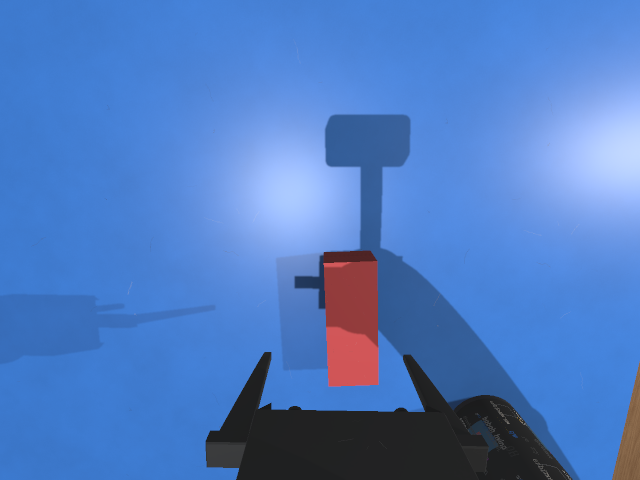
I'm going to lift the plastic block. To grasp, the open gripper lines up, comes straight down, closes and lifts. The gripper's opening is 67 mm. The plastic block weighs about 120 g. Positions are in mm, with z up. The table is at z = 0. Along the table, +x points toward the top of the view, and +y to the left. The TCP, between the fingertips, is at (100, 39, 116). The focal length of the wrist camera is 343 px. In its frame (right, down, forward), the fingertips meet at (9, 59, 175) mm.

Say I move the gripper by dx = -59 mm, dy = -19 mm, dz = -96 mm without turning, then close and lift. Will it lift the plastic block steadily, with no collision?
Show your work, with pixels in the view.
Open fingertips: (313, 361) and (395, 362)
Their height above the table: 21 mm
Way in: clear.
The fingers overlap it by 15 mm from their tips.
Width at the pads: 38 mm
Once gripped, the pads press on it about 5° from head-on.
Weight: about 120 g
Center of mass: (350, 316), 38 mm horizontally from the middle of where it's gripped
The pads can hold that.
Answer: Yes.
